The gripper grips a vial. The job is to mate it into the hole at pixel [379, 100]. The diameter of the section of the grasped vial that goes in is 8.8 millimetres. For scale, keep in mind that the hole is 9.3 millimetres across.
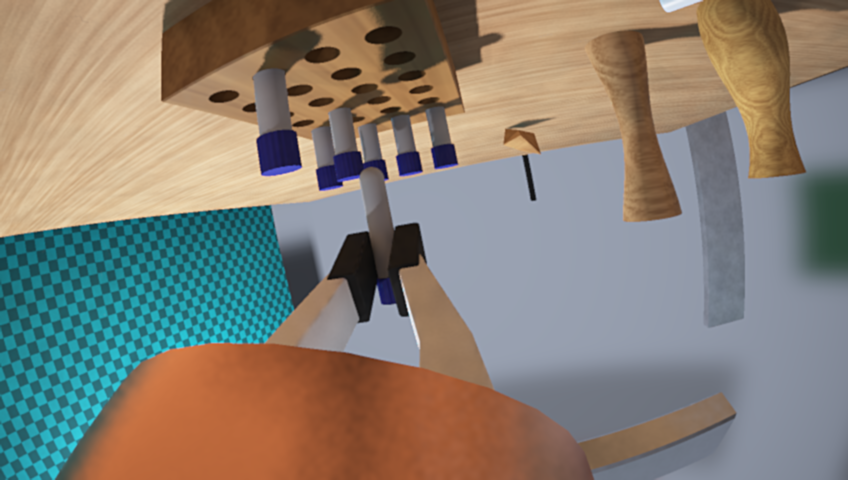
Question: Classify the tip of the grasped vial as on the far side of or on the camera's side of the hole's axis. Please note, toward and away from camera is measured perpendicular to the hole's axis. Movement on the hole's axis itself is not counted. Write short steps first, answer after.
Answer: Leading end at (369, 167), hole at (379, 100)
Gap along the axis ≈ 25.6 mm
Pushed straight in, it lands at (357, 99)
Its miss has a component of 5.0 px towards the camera
Scale that way ≈ 0.84 px/mm
Offset = 5.0 / 0.84 = 6.0 mm
=> camera's side

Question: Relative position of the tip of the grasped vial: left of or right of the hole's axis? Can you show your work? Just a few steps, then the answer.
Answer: Leading end at (369, 167), hole at (379, 100)
Gap along the axis ≈ 25.6 mm
Pushed straight in, it lands at (357, 99)
Its miss has a component of 21.6 px left
Scale that way ≈ 2.73 px/mm
Offset = 21.6 / 2.73 = 7.9 mm
=> left

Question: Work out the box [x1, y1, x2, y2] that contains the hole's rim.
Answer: [367, 96, 391, 104]

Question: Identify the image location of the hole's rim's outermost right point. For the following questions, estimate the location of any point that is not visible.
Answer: (391, 98)

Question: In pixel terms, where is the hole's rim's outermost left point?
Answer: (367, 102)

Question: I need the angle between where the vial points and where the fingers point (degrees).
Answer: 71°

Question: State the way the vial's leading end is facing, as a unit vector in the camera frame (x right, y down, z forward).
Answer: [-0.19, -0.98, -0.09]

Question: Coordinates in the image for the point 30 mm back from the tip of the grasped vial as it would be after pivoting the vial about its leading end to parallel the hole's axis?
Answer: (385, 251)
